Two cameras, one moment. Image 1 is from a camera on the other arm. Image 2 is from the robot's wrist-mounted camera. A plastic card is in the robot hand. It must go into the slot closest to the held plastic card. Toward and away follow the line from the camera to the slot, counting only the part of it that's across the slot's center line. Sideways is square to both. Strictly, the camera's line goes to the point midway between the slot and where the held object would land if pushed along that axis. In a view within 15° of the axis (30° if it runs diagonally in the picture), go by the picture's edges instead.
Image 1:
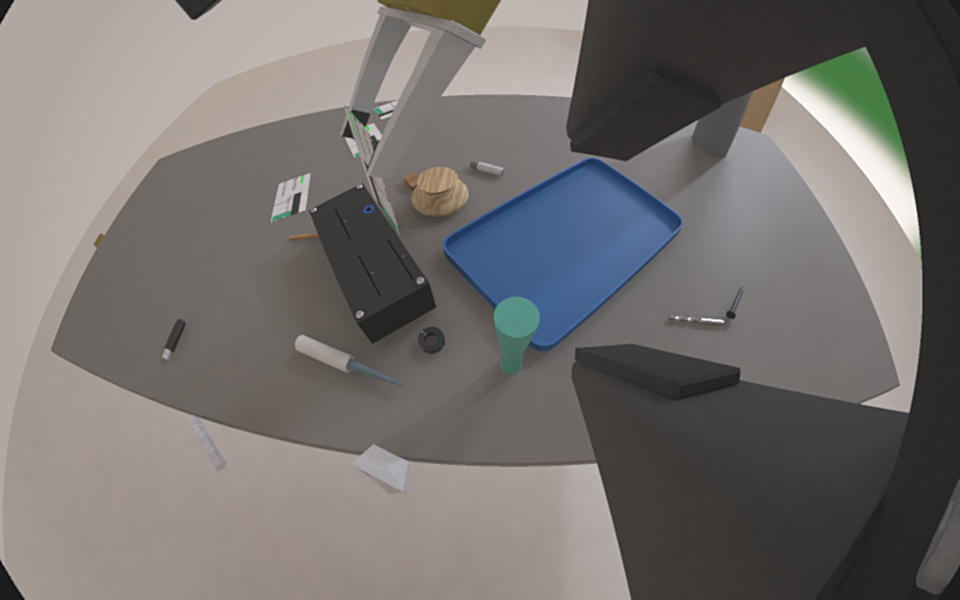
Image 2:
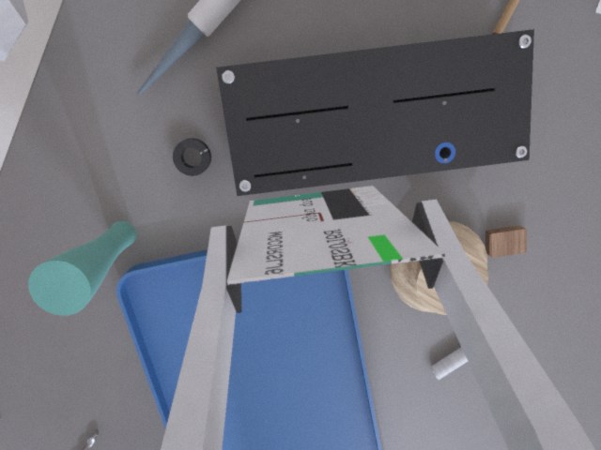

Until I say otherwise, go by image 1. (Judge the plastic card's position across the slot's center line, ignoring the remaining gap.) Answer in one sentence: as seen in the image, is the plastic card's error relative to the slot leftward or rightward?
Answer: Its error is rightward.

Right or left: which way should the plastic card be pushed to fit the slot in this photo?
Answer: It should be pushed to the left.
